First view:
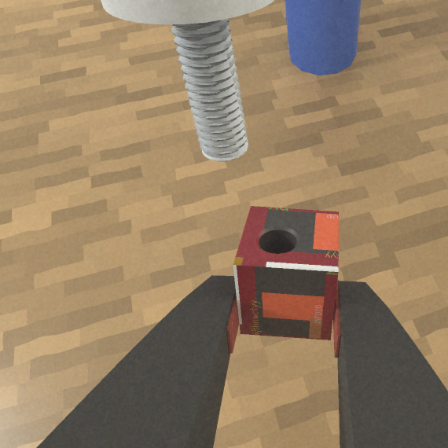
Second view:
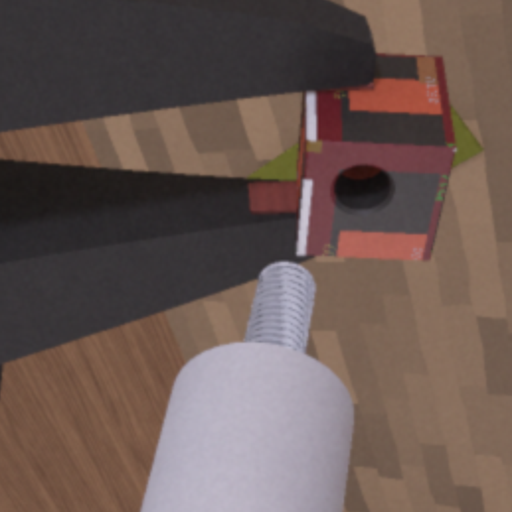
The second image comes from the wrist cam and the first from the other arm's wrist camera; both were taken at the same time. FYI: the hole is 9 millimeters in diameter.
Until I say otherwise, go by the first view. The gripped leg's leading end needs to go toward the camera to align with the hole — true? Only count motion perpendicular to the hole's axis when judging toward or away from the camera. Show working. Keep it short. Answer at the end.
The first view: tip at [225, 148], hole at [277, 239]
The second view: tip at [286, 283], hole at [362, 190]
Let g be the gap along the axis, d the offset away from the first view's camera, and s the offset to the right in the first view
s ≈ -9.3 mm
In the first view it looks 15.4 mm out along the axis: 0.77 g + 0.63 d + 0.04 s = 15.4
In the second view it looks -10.9 mm across the axis (right is positive): 1.0 d + 0.02 s = -10.9
Solving: g = 29.2 mm, d = -10.7 mm
So: no

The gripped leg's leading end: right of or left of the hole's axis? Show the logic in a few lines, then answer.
Tip at [225, 148], hole at [277, 239]
Gap along the axis ≈ 29.1 mm
Pushed straight in, it lands at [237, 273]
Its miss has a component of 41.9 px left
Scale that way ≈ 4.5 px/mm
Offset = 41.9 / 4.5 = 9.3 mm
So: left

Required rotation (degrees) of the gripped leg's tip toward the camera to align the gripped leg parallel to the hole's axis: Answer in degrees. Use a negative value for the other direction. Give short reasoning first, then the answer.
If it were straight, the gripped leg would be seen about 63° from end-on
It's seen about 57° from end-on
Its back end leans 63 - 57 = 6° toward the camera, so its tip points away from the camera
So: 6
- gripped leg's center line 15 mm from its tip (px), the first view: [207, 59]
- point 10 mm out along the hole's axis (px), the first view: [277, 204]
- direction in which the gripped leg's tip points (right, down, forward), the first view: [0.02, 0.70, 0.72]
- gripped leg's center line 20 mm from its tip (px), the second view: [266, 389]
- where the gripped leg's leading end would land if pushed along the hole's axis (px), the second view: [287, 149]

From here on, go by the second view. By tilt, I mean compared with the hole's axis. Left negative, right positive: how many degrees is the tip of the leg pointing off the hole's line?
7°

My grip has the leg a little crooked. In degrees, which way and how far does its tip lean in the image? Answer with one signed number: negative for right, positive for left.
-7°

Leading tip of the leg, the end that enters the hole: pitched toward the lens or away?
Away

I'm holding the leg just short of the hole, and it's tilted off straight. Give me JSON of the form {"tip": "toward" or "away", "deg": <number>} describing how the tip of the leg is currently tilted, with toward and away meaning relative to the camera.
{"tip": "away", "deg": 4}
